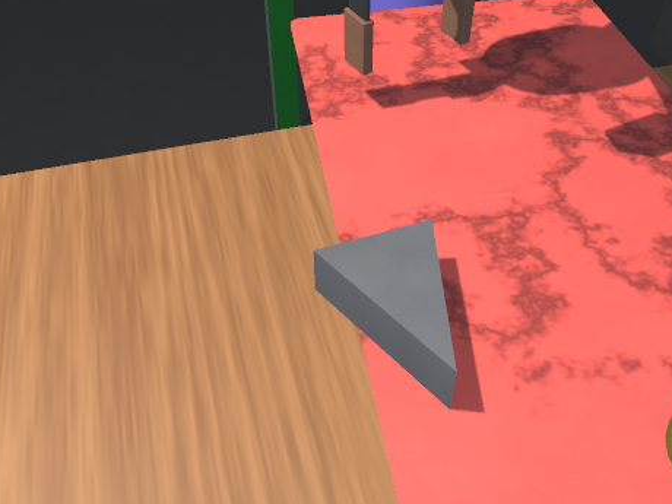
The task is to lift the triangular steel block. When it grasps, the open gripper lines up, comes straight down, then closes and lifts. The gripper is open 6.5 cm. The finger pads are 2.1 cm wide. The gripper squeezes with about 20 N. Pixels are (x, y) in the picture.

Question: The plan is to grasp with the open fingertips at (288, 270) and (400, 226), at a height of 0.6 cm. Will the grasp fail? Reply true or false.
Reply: true
